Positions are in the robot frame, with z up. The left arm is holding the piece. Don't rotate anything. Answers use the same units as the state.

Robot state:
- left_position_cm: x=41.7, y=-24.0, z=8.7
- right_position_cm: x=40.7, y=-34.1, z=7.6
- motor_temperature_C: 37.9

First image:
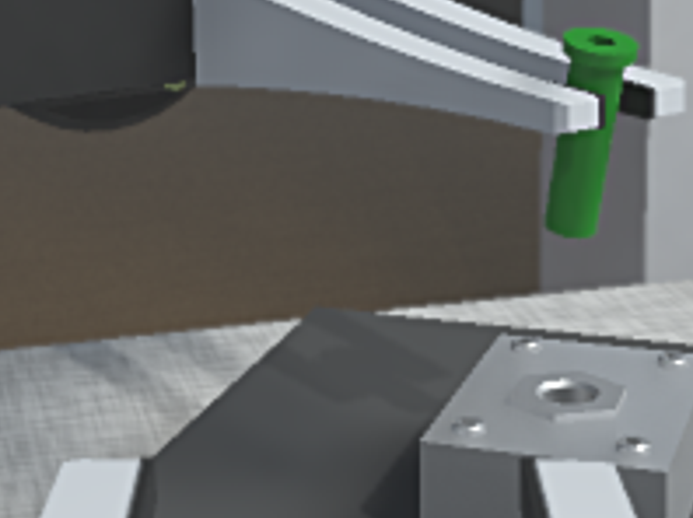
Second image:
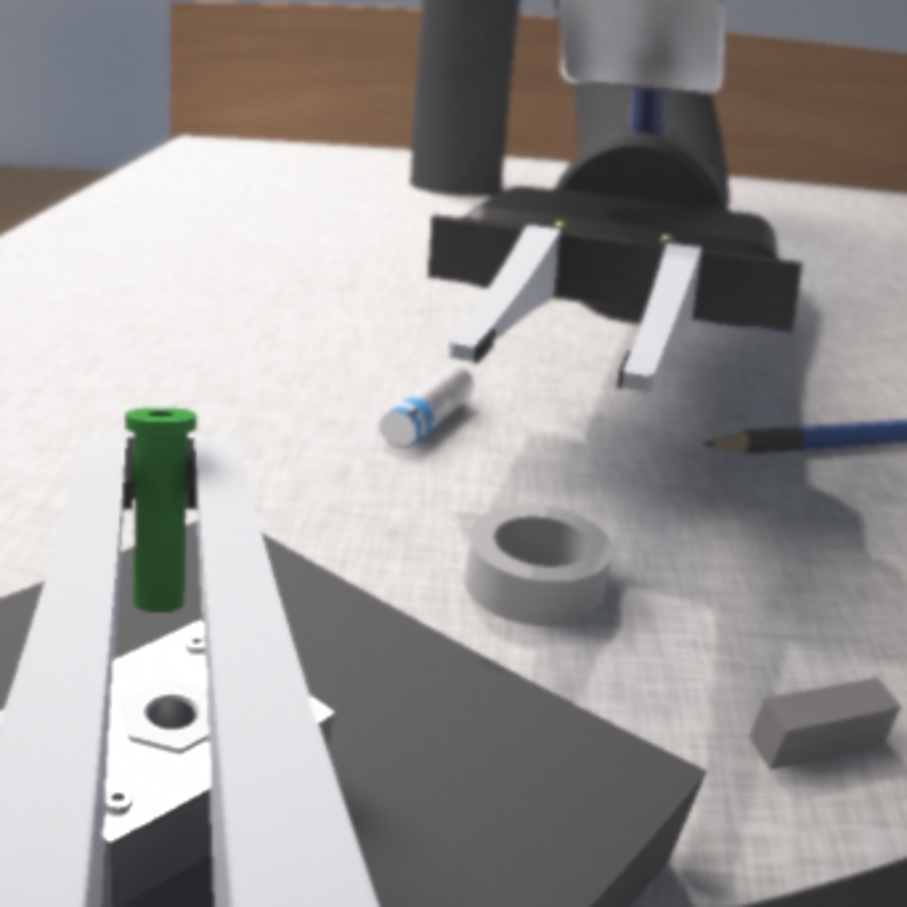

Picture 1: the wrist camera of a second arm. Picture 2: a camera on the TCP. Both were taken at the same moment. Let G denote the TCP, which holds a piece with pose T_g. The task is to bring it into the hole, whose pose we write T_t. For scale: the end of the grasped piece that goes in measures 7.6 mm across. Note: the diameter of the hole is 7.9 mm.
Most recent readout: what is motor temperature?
37.9 C
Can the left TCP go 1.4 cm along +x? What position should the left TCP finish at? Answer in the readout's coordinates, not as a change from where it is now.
x=43.1, y=-24.0, z=8.7
